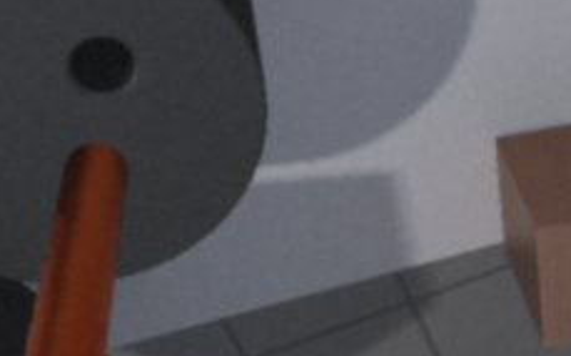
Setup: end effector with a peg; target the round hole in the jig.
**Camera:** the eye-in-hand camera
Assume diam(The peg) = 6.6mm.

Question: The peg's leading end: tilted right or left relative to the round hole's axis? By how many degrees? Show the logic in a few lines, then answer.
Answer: Leading end at [96, 170]
20 mm back along its center line: [74, 301]
If it were straight, that would be at [87, 299]
The difference has a component of 12.5 px left
At about 11.43 px/mm, that's 12.5 / 11.43 = 1.1 mm
Its tail end leans asin(1.1 / 20) = 3° that way, so its leading end points right
So: Right, 3°
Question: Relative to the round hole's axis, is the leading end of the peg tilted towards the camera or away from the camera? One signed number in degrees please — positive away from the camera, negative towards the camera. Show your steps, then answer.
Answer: If it were straight, the peg would be seen about 34° from end-on
It's seen about 36° from end-on
Its tail end leans 36 - 34 = 2° away from the camera, so its leading end points towards the camera
So: -2
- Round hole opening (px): [102, 68]
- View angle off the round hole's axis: 30°
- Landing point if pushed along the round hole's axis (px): [103, 67]
